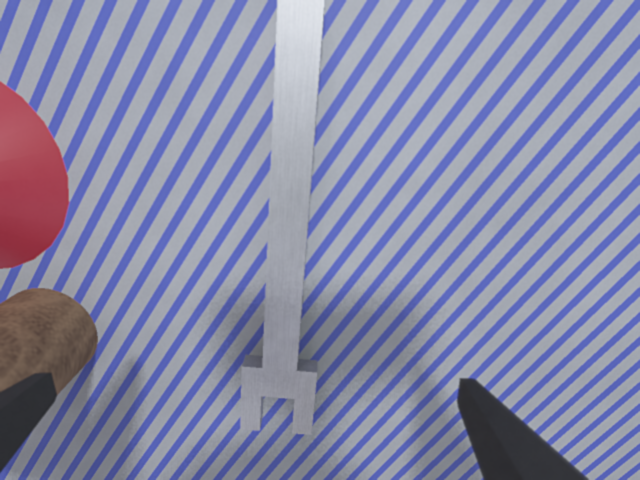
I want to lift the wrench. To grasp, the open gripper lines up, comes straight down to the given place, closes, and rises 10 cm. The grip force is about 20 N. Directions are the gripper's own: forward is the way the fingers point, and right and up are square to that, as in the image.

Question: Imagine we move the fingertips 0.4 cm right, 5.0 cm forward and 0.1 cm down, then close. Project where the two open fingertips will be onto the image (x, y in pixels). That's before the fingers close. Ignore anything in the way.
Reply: [148, 300] and [427, 303]

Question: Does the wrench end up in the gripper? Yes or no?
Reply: No

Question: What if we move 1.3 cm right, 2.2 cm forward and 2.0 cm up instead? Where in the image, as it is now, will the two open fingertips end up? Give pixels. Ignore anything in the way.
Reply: [128, 281] and [486, 284]
